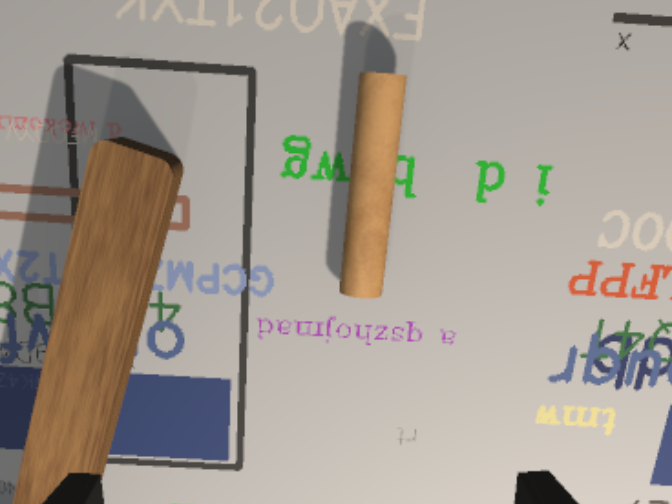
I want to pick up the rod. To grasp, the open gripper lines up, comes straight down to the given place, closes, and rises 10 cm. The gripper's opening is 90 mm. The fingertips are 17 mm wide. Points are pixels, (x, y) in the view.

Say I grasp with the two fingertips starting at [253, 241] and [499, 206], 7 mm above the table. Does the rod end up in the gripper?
Yes.
